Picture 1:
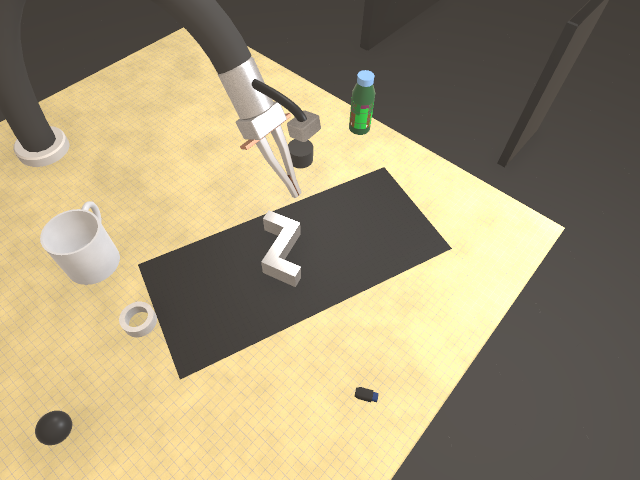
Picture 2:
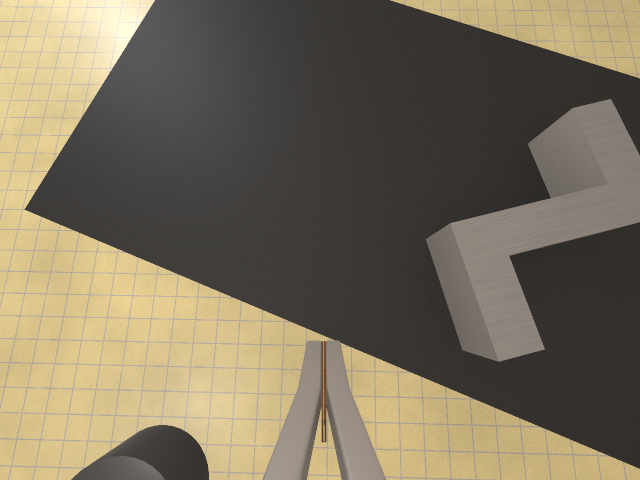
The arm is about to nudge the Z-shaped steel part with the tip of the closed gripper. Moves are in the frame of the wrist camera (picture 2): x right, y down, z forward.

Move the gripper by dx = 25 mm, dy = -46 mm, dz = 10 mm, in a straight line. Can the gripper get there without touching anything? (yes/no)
yes

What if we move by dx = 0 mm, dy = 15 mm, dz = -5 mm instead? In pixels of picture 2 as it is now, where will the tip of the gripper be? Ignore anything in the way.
(323, 387)

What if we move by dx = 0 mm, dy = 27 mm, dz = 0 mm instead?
(323, 408)

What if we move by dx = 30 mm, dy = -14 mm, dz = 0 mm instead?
(387, 319)
